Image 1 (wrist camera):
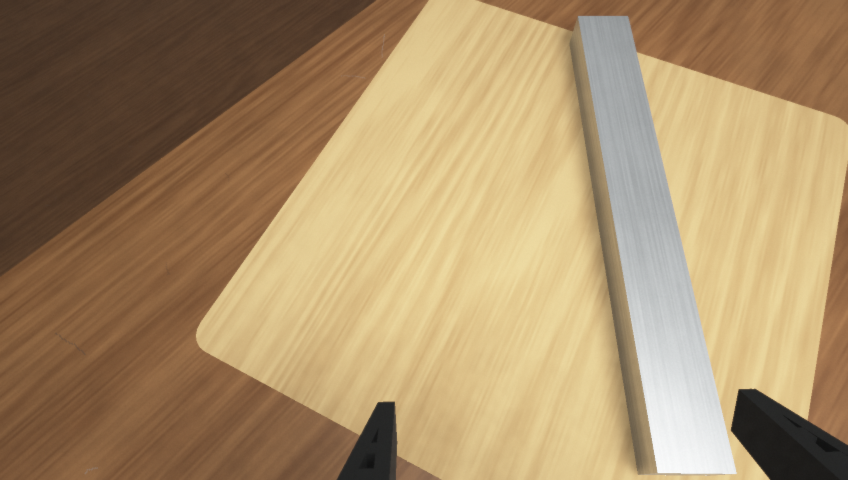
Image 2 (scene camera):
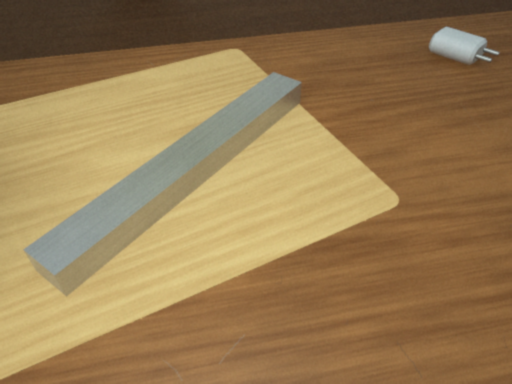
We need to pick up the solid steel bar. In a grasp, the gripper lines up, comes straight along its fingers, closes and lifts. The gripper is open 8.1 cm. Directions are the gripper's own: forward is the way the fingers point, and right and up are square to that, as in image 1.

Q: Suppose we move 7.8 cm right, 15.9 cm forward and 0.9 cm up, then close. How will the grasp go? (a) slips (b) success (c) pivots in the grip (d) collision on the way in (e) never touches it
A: b

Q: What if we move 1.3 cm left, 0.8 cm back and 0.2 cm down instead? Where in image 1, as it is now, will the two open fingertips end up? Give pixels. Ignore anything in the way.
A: (336, 455) and (695, 442)

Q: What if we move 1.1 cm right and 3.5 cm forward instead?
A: (437, 345) and (704, 336)
